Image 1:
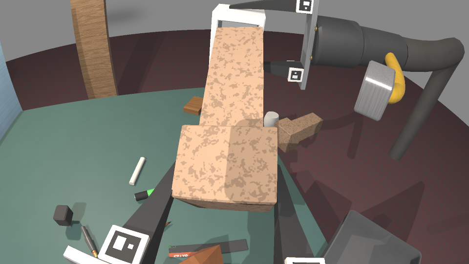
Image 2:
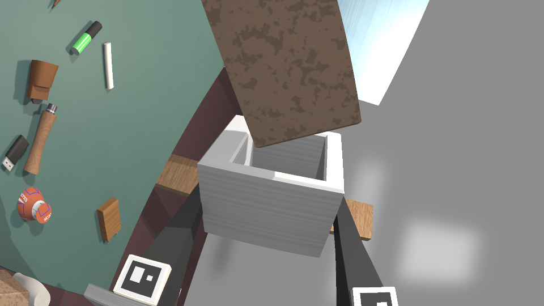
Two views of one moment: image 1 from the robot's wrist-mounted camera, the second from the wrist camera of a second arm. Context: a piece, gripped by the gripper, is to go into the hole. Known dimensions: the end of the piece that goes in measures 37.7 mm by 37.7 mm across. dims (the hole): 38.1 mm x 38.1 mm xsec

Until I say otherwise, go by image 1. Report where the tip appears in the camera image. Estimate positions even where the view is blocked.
(241, 42)
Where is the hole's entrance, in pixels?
(236, 41)
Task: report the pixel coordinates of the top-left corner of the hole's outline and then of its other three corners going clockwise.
(218, 20), (258, 26), (252, 61), (215, 56)
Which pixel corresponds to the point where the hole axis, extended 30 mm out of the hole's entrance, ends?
(233, 53)
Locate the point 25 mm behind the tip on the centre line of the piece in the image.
(239, 63)
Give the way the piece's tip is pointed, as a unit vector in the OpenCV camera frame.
[0.07, -0.91, 0.42]
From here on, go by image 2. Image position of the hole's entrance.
(284, 146)
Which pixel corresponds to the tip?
(304, 115)
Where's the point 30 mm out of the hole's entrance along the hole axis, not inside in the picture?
(293, 84)
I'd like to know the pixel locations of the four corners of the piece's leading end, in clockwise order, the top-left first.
(265, 110), (337, 91), (357, 124), (260, 147)
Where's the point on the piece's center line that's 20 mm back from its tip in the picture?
(291, 69)
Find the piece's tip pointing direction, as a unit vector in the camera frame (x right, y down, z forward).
[0.29, 0.82, 0.49]
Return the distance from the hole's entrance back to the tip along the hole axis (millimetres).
19.4
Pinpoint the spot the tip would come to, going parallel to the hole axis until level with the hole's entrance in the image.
(297, 155)
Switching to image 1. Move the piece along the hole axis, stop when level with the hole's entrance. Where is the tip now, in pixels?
(242, 35)
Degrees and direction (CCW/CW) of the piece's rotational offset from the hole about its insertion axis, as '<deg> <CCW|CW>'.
10 CCW
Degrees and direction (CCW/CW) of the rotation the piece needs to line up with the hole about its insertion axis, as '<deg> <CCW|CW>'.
10 CW
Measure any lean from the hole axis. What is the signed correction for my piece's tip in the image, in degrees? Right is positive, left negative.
4°
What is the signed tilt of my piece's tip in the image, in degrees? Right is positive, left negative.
-4°
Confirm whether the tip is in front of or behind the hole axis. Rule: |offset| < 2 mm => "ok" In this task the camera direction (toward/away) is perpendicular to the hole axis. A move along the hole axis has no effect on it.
in front
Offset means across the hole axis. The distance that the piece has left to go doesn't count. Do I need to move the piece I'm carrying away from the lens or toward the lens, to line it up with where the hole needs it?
I need to move it away from the lens.
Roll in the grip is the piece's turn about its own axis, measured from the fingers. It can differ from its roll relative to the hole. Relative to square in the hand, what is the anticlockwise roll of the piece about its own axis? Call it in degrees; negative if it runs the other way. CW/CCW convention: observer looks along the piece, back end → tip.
+9
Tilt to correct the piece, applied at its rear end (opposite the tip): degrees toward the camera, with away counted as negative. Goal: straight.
22°
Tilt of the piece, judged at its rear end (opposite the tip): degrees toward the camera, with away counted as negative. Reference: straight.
-22°
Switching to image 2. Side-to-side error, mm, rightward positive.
6.4 mm
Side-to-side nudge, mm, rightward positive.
-6.4 mm
